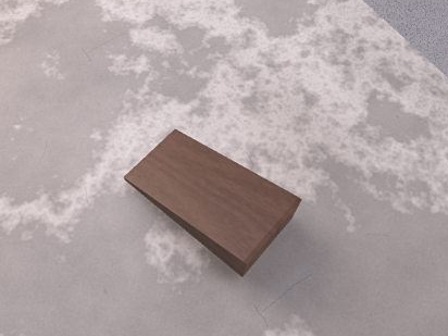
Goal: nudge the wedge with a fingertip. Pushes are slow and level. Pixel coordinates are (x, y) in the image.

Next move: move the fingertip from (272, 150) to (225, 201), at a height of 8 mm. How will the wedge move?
It slides along with almost no turn.
